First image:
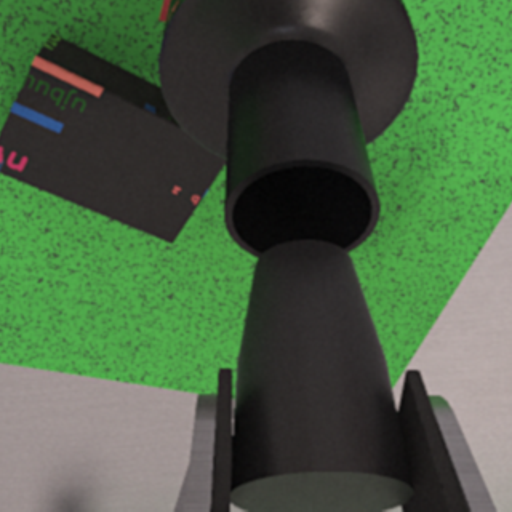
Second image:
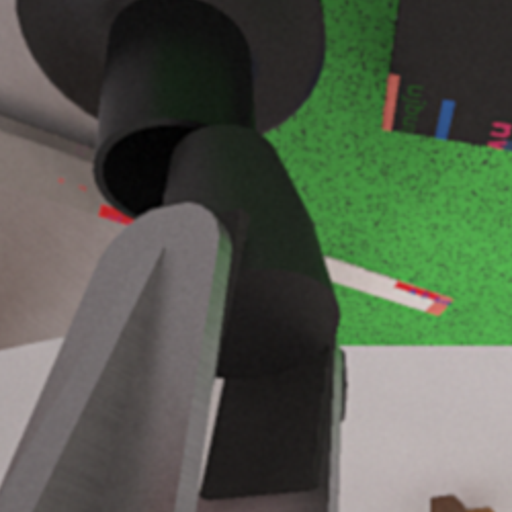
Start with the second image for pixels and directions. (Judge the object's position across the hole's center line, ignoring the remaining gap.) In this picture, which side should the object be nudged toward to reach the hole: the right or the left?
It should be nudged toward the left.
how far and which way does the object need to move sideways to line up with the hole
8.5 mm left
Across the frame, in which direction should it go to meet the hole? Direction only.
left
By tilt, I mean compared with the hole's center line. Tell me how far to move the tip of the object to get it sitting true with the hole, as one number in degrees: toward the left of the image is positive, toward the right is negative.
-5°
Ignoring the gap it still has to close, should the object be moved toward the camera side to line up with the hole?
No
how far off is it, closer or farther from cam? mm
closer, 7.1 mm
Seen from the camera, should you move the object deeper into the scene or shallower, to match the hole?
Deeper
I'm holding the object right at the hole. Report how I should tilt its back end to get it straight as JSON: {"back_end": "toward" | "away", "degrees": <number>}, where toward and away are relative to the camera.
{"back_end": "away", "degrees": 3}
